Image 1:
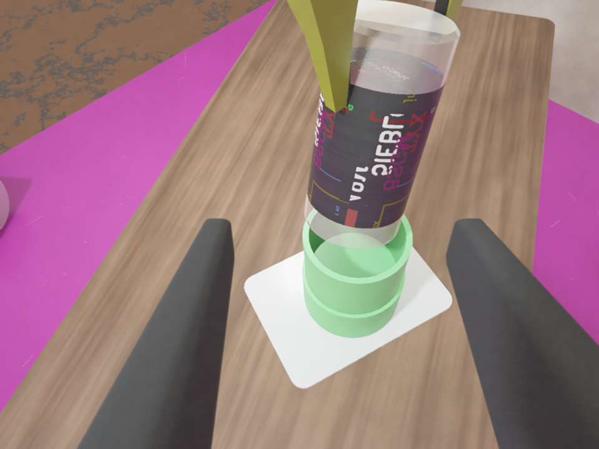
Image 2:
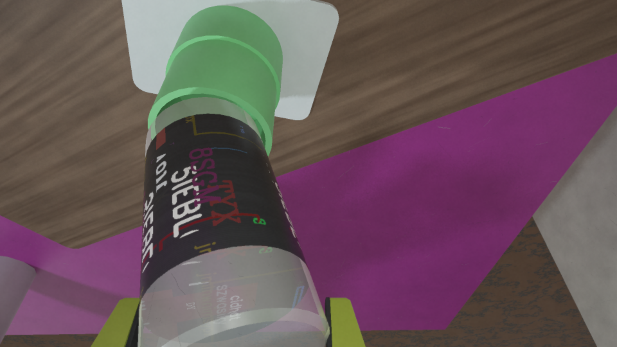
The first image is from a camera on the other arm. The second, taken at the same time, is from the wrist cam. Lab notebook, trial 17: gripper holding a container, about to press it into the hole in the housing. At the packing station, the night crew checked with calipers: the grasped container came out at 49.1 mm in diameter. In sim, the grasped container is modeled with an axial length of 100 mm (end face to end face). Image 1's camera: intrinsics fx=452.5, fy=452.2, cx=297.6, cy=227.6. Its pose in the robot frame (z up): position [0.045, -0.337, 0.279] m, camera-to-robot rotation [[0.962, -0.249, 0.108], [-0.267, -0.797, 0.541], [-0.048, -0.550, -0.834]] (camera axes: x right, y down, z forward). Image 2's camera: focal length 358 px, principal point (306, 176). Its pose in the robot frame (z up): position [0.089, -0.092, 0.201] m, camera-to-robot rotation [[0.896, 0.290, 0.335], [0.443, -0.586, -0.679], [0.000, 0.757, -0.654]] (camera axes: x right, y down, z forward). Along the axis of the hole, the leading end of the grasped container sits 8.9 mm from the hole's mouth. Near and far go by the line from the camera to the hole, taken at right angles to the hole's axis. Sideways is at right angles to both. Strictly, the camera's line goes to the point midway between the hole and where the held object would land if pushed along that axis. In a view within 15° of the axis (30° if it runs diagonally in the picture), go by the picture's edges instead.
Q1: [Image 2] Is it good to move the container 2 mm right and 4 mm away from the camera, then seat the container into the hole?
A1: No. Swing the container's rear end 13° left and 13° away from the camera, pivoting on its leading end. Then make that move, and guide it straight in.

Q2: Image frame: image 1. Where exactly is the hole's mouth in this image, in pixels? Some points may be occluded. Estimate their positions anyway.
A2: (357, 234)

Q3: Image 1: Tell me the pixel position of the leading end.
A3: (350, 219)

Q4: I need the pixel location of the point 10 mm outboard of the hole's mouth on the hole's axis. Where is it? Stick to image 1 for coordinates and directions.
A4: (358, 224)

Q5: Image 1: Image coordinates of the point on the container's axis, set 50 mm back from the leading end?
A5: (370, 133)

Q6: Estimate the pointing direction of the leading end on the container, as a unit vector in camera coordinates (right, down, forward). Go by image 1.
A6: [-0.10, 0.76, 0.64]

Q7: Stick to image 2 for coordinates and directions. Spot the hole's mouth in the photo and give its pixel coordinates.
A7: (211, 138)

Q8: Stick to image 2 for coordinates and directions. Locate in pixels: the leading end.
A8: (205, 143)

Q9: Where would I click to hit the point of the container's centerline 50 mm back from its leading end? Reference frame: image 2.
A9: (218, 225)

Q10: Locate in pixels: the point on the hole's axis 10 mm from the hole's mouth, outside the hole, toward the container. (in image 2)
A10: (207, 153)

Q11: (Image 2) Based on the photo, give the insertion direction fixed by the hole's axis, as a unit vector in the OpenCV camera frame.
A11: [0.00, -0.76, 0.65]

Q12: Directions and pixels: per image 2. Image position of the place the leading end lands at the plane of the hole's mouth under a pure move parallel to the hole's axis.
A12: (208, 130)

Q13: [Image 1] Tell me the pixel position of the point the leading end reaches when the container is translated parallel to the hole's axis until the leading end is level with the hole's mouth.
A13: (350, 229)
